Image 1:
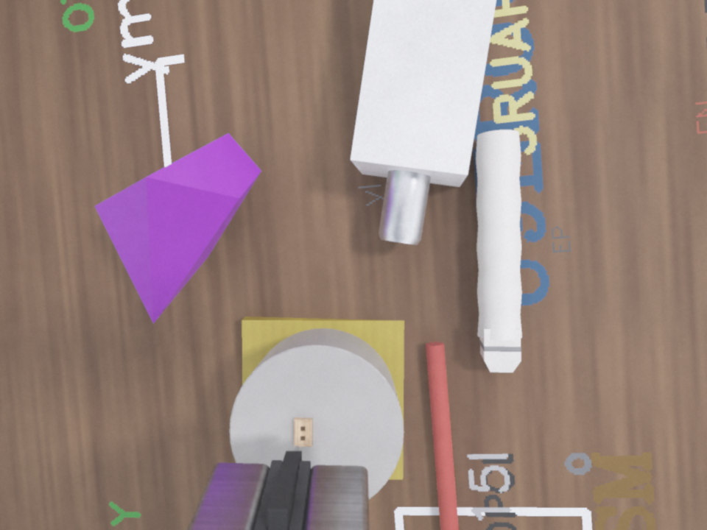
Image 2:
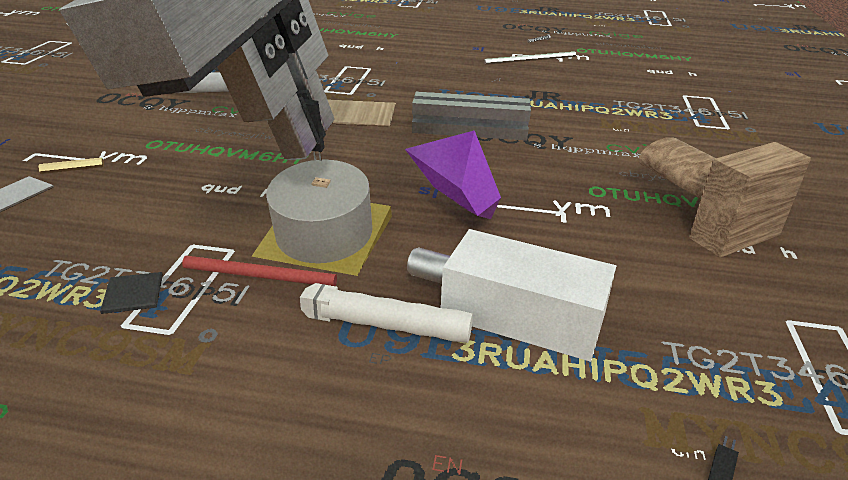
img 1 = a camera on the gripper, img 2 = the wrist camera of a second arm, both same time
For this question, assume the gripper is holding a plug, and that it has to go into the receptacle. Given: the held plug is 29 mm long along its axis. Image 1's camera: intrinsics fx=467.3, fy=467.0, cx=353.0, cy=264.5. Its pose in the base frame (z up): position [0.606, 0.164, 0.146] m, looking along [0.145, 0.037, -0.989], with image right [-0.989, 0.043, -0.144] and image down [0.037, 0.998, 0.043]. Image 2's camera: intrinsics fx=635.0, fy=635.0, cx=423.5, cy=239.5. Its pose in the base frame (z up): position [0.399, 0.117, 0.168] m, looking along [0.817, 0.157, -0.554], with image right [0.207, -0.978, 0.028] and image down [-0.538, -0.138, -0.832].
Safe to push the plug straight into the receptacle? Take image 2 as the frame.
Yes. It's lined up and straight, so push it straight in.
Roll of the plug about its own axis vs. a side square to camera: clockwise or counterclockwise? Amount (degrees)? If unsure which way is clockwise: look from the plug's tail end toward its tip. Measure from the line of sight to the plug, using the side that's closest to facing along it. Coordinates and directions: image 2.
Can't tell exactly from this view: somewhere between 67° clockwise and 13° clockwise. A closer look or another angle would help.
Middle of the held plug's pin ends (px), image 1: (297, 452)
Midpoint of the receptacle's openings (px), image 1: (302, 433)
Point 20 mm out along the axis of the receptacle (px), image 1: (292, 471)
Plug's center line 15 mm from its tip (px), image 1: (288, 485)
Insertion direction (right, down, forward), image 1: [0.00, -0.04, 1.00]
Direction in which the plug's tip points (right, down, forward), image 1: [0.00, -0.05, 1.00]
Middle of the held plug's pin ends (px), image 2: (318, 160)
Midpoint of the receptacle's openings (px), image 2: (320, 180)
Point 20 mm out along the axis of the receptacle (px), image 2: (315, 143)
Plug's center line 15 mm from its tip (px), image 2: (313, 130)
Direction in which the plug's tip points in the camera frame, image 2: [0.01, 0.75, 0.66]
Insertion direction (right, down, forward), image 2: [0.01, 0.75, 0.66]
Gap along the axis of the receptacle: 11.1 mm
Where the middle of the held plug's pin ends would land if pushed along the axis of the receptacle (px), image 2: (321, 180)
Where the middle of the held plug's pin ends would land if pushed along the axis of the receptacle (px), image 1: (302, 433)
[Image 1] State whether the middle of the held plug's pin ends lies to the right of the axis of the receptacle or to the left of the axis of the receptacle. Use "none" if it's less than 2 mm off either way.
none
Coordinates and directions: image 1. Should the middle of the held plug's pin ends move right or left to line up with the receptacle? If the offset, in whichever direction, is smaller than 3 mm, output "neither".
neither
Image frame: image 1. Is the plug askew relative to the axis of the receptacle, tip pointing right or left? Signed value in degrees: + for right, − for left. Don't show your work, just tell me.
0
